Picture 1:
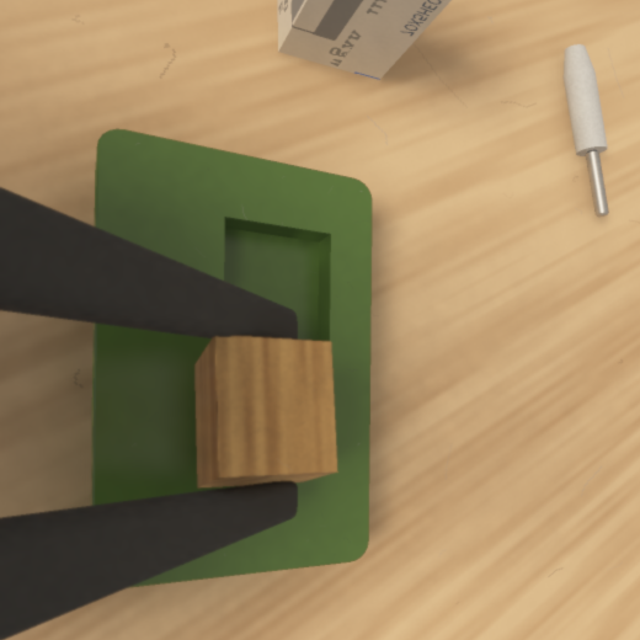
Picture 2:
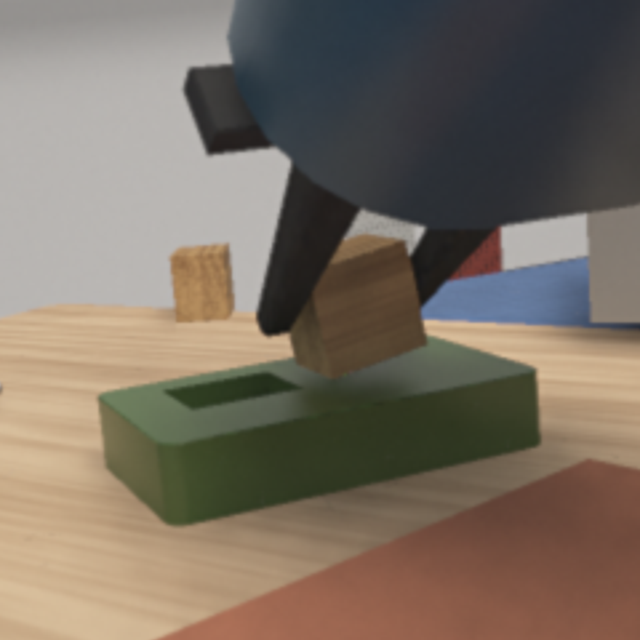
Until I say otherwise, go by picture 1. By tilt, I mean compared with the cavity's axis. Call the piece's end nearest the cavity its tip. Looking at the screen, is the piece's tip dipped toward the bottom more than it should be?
Yes
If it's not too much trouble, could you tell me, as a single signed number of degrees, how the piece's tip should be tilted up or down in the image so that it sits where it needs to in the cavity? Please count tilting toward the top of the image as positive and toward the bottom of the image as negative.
+9°
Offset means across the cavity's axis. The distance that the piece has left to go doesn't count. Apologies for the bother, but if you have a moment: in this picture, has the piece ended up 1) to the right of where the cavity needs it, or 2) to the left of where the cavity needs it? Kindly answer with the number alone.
2
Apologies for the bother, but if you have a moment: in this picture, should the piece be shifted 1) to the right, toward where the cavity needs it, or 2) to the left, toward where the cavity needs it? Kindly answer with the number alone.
1
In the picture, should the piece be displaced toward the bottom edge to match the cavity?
No
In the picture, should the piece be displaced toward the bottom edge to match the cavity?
No
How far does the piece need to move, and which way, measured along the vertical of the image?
27.1 mm toward the top
